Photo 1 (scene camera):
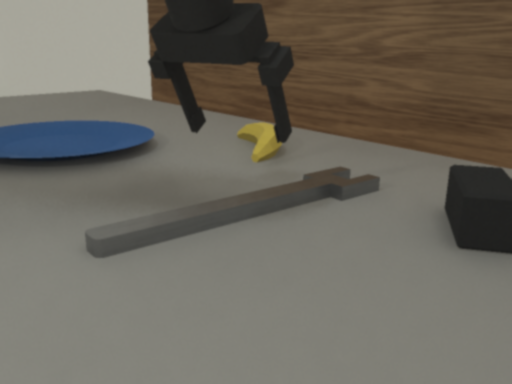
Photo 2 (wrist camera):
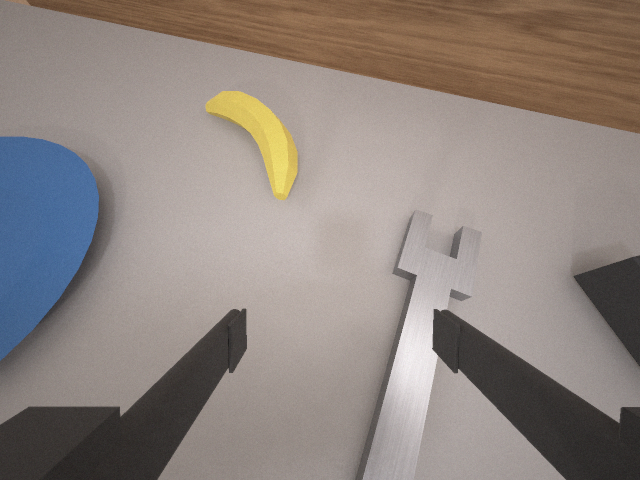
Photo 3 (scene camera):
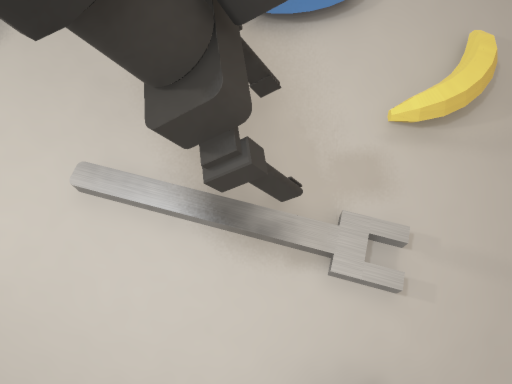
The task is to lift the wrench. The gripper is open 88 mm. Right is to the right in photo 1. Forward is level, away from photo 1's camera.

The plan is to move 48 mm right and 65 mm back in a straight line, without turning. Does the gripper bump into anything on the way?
No
